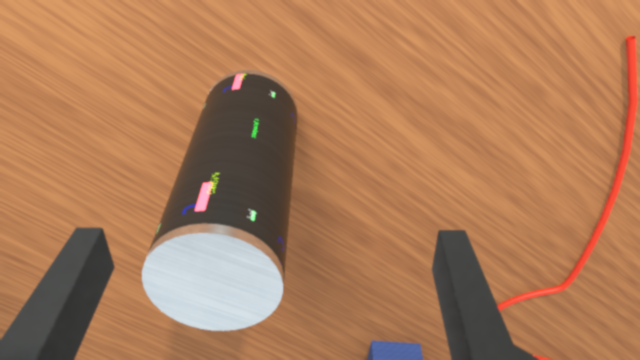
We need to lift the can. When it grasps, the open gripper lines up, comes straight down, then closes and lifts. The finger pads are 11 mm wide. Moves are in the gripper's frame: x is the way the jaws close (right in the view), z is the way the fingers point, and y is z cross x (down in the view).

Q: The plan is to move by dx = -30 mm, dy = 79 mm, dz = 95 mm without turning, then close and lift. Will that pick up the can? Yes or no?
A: Yes

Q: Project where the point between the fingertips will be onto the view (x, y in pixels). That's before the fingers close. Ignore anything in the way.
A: [226, 230]

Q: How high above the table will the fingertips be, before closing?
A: 104 mm
